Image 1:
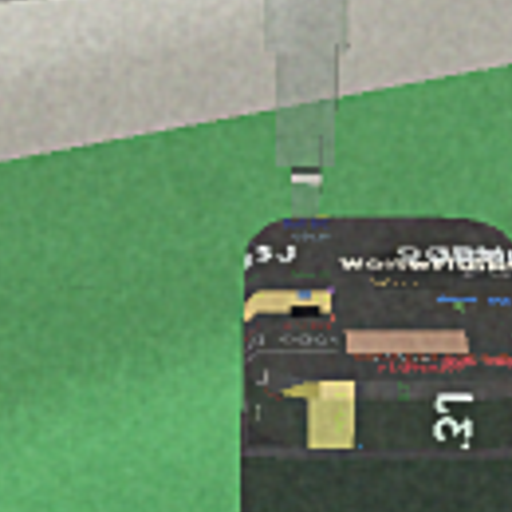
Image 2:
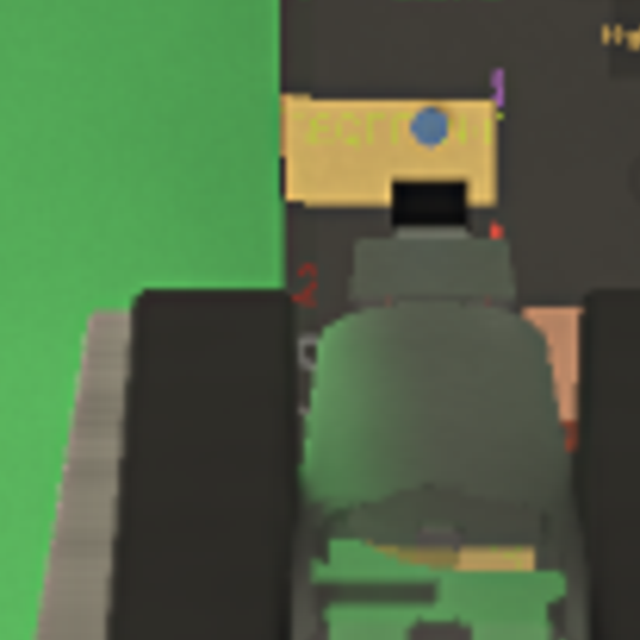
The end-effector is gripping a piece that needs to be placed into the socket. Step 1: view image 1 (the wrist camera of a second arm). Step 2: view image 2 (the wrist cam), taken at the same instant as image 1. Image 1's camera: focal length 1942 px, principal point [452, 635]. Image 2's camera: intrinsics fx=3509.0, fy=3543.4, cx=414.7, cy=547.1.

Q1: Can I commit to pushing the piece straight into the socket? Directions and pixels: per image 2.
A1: Yes. It's lined up and straight, so push it straight in.
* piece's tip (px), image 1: [305, 214]
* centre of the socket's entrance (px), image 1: [304, 311]
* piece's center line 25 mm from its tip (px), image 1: [306, 18]
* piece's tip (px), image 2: [431, 255]
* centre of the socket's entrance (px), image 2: [429, 207]
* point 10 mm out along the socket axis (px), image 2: [430, 241]
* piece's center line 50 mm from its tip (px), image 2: [436, 513]
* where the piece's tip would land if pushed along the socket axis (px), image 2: [429, 207]
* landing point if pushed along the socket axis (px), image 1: [304, 311]
